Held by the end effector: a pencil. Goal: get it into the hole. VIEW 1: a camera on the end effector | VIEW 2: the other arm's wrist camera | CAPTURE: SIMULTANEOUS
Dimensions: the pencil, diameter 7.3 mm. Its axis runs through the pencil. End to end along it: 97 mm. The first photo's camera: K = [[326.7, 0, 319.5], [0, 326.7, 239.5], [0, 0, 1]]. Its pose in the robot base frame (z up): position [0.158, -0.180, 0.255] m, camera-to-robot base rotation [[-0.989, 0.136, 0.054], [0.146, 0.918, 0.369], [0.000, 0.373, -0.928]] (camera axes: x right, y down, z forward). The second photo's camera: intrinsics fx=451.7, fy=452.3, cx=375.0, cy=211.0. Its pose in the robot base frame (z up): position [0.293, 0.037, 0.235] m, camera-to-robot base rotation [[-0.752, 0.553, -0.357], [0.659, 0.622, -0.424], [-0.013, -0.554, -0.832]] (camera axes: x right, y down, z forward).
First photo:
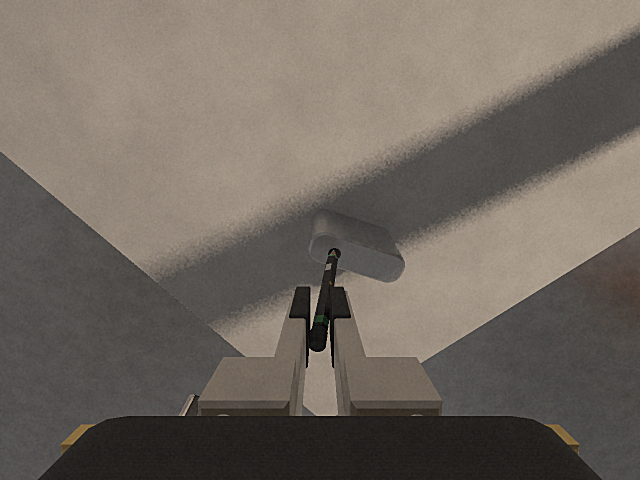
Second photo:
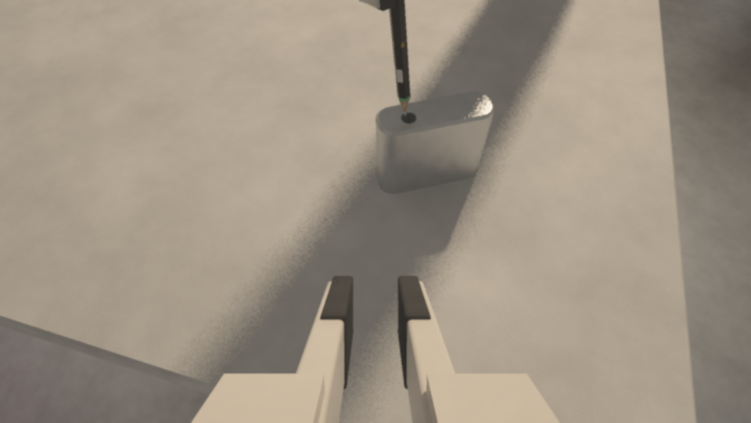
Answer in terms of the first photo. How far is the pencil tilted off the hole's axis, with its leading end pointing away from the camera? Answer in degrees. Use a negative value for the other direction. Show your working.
Leading end at (333,250)
50 mm back along its center line: (327,287)
If it were straight, that would be at (337,288)
The difference has a component of 1.8 px closer to the camera
At about 1.66 px/mm, that's 1.8 / 1.66 = 1.1 mm
Its tail end leans asin(1.1 / 50) = 1° that way, so its leading end points farther from the camera
Answer: +1

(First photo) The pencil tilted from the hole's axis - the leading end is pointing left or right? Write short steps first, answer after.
Leading end at (333,250)
50 mm back along its center line: (327,287)
If it were straight, that would be at (337,288)
The difference has a component of 10.3 px left
At about 1.9 px/mm, that's 10.3 / 1.9 = 5.4 mm
Its tail end leans asin(5.4 / 50) = 6° that way, so its leading end points right
Answer: Right

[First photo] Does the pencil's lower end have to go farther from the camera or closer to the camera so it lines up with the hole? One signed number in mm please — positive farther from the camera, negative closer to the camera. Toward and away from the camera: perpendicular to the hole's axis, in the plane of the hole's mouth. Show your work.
The first photo: leading end at (333,250), hole at (334,254)
The second photo: leading end at (405,115), hole at (408,117)
Let g be the gap along the axis, d the offset away from the first photo's camera, and s the offset to the right in the first photo
s ≈ -0.1 mm
In the first photo it looks -2.4 mm out along the axis: 0.41 g + 0.91 d = -2.4
In the second photo it looks 1.4 mm out along the axis: 0.71 g - 0.51 d + 0.49 s = 1.4
Solving: g = 0.1 mm, d = -2.7 mm
Answer: +2.7
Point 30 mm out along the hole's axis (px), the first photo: (336,275)
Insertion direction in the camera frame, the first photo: [0.00, -0.37, 0.93]
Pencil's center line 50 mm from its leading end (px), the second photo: (399,40)
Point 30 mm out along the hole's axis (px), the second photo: (411,74)
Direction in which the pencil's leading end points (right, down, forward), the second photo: [0.11, 0.51, 0.85]
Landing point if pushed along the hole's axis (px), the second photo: (405,115)
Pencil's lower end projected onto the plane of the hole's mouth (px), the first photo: (333,250)
